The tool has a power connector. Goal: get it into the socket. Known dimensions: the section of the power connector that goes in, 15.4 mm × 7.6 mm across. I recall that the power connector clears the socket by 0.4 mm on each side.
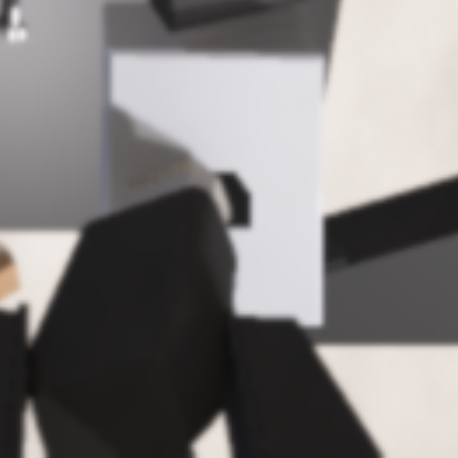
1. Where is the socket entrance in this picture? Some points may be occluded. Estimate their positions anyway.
[198, 199]

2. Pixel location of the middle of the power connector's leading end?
[171, 196]

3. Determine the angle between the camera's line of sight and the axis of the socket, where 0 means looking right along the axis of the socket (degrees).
33 degrees

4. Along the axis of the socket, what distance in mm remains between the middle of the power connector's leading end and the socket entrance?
1.8 mm

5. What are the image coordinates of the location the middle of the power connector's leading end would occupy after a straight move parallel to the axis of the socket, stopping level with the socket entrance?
[169, 188]

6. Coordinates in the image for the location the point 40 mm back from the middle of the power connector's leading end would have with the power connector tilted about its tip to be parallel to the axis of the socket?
[213, 453]

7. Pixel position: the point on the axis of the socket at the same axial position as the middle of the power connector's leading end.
[199, 207]

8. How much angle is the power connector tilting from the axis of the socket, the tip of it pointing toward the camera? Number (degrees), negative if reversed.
-12

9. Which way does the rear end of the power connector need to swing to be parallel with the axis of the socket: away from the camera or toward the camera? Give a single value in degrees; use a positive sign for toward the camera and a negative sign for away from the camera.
-12

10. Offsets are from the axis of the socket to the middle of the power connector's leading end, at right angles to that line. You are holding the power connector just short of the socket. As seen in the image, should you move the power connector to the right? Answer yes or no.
Yes

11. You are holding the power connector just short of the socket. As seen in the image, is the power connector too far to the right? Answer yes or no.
No

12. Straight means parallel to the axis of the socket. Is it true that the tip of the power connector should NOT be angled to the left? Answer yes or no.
no

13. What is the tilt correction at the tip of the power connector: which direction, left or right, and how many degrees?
Left, 11°

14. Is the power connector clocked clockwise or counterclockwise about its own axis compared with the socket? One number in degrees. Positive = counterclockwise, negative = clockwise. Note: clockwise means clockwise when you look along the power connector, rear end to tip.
25

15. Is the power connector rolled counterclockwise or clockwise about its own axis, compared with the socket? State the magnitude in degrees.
Counterclockwise, 25 degrees

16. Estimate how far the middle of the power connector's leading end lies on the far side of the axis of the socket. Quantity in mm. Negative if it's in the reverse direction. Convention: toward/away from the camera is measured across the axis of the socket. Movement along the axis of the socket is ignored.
-2.3

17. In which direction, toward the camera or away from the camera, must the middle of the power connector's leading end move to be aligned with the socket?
Away
